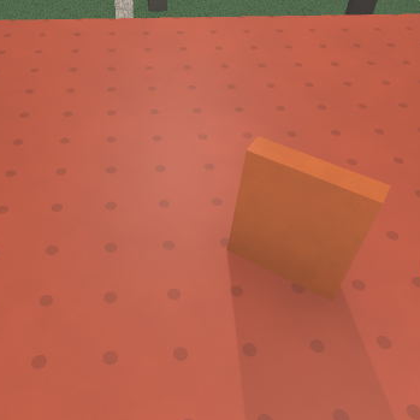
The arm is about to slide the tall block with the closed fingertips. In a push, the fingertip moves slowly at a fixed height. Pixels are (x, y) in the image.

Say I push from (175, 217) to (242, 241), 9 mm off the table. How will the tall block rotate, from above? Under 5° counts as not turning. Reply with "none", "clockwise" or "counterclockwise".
none
